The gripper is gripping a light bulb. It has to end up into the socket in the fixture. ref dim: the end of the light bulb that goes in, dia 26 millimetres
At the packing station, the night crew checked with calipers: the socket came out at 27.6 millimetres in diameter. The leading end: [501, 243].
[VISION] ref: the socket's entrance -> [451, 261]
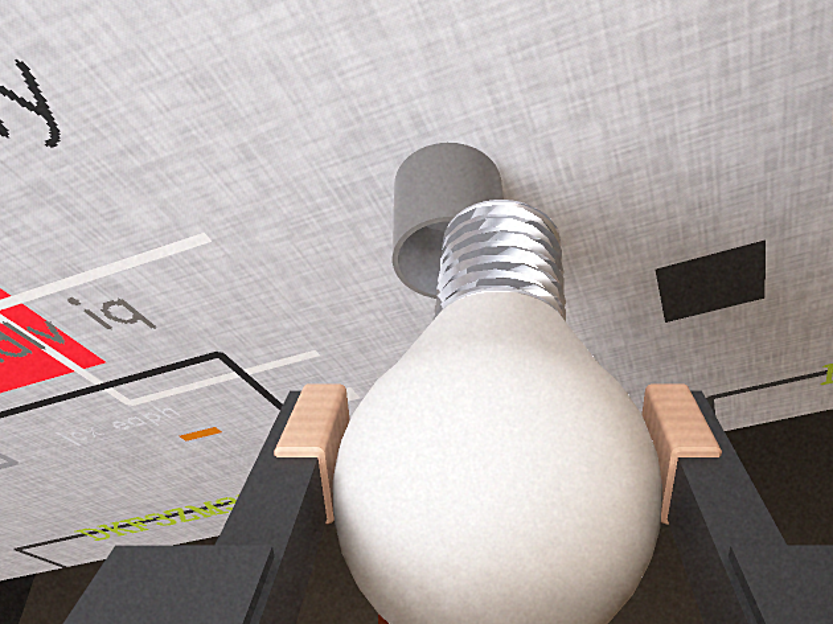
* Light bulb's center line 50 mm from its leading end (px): [497, 448]
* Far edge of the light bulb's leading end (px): [502, 281]
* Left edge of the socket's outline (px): [398, 265]
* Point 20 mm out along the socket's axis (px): [454, 321]
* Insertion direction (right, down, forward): [-0.06, -0.80, 0.60]
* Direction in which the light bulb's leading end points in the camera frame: [0.03, -0.79, 0.61]
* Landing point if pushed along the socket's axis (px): [495, 189]

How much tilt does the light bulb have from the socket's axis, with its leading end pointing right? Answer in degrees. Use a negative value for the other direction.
5

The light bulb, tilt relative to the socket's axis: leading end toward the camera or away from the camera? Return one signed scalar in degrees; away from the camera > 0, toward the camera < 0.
1

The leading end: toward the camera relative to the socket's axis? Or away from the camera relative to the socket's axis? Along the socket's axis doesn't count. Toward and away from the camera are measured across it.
Toward

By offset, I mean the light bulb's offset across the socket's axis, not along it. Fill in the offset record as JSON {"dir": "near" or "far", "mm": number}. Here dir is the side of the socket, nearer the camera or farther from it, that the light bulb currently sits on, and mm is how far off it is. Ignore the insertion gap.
{"dir": "near", "mm": 22.4}

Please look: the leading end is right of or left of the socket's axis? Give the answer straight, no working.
Right

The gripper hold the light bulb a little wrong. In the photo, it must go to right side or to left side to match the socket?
Left side
